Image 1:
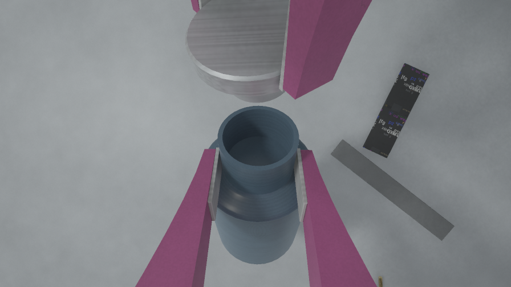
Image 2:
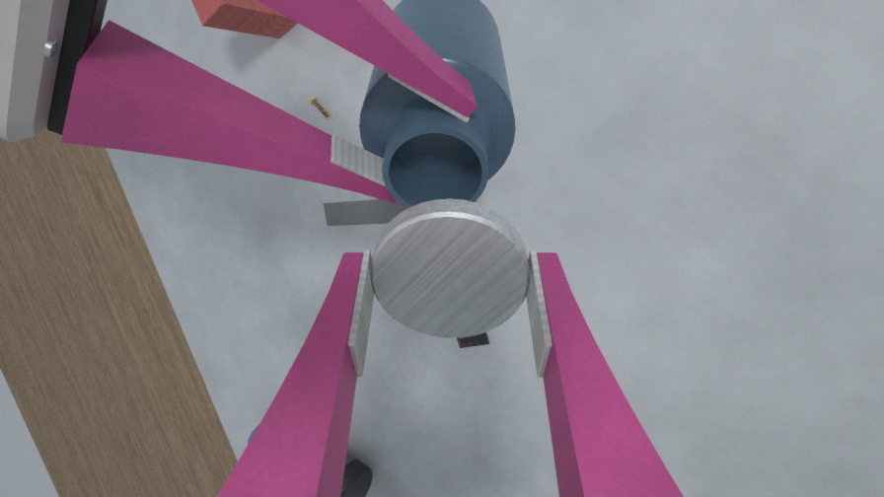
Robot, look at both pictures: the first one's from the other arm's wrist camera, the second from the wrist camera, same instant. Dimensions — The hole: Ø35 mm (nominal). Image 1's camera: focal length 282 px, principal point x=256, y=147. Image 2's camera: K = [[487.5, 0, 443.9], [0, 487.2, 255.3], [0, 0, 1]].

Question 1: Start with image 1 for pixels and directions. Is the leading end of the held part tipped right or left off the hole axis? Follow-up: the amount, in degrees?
Right, 6°
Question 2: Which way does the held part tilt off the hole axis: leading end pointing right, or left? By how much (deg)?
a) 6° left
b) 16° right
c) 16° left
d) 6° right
d
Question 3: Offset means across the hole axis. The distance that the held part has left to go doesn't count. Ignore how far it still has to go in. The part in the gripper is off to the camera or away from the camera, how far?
Away from the camera, 7.8 mm.
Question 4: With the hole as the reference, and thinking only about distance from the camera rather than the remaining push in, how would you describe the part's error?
Further from the camera than the target
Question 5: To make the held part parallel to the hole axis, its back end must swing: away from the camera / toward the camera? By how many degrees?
Away, 6°
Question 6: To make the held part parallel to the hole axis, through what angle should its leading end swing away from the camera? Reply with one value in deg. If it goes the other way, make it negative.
-6
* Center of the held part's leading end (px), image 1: x=259, y=76
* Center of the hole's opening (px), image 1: x=258, y=135
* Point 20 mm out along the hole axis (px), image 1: x=258, y=106
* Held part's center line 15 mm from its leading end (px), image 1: x=255, y=47
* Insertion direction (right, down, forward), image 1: [0.00, 0.58, 0.82]
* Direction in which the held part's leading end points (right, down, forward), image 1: [0.10, 0.48, 0.87]
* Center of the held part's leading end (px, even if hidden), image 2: x=451, y=237
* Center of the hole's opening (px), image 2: x=435, y=174
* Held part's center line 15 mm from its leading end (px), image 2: x=450, y=264
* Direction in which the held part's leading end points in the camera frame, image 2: [0.04, -0.58, 0.81]
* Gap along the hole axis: 30.0 mm
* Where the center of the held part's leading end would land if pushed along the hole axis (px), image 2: x=452, y=185
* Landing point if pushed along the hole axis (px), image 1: x=258, y=123
